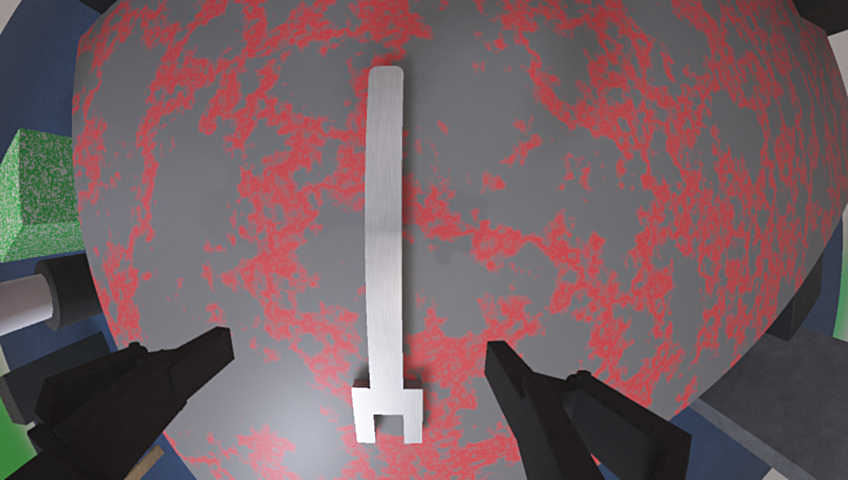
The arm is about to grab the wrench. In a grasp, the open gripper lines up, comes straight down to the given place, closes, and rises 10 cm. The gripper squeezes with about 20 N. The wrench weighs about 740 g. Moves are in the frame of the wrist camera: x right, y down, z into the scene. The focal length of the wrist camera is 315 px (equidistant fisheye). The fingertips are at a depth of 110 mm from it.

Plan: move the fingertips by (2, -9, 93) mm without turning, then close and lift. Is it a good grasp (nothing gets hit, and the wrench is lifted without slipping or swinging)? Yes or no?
Yes

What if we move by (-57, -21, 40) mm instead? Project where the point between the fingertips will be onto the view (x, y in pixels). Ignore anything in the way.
(263, 283)

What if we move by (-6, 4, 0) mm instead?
(336, 366)
